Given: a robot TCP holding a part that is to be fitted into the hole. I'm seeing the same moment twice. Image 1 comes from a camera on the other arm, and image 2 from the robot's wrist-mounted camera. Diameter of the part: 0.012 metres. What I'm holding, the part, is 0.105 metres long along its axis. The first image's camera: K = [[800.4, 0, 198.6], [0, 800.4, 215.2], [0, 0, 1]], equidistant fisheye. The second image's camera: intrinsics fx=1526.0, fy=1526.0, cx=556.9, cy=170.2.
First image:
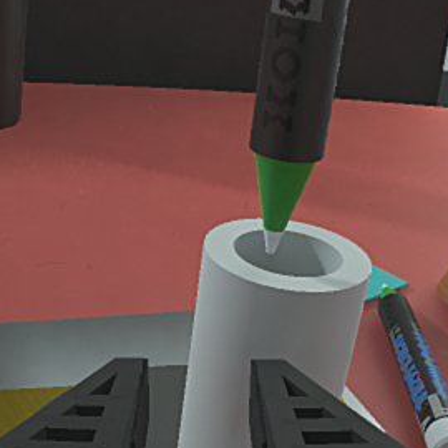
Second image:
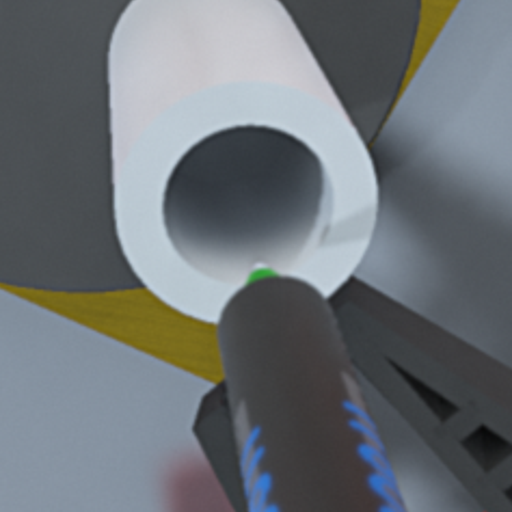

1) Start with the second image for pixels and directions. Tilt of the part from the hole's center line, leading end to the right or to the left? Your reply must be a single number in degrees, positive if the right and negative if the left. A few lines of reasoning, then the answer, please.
Leading end at (259, 268)
50 mm back along its center line: (318, 478)
If it were straight, that would be at (318, 478)
The difference has a component of 0.0 px to the right
At about 12.06 px/mm, that's 0.0 / 12.06 = 0.0 mm
Its back end leans asin(0.0 / 50) = 0° that way
=> 0
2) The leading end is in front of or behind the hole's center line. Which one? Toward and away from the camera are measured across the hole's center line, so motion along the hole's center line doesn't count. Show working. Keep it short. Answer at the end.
The second image: leading end at (259, 268), hole at (249, 206)
The first image: leading end at (270, 252), hole at (288, 251)
Let g be the gap along the axis, d the offset away from the second image's camera, and s the offset to the right in the second image
s ≈ -0.9 mm
In the second image it looks 7.1 mm out along the axis: 0.33 g + 0.94 d + 0.01 s = 7.1
In the first image it looks -0.6 mm out along the axis: 0.92 g - 0.38 d - 0.12 s = -0.6
Solving: g = 2.1 mm, d = 6.8 mm
=> behind
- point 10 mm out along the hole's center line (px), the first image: (297, 198)
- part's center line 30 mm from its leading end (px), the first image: (297, 74)
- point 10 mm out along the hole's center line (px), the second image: (258, 235)
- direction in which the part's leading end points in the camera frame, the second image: [-0.28, -0.30, 0.91]
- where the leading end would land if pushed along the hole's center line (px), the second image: (257, 261)
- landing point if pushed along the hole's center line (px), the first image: (268, 263)
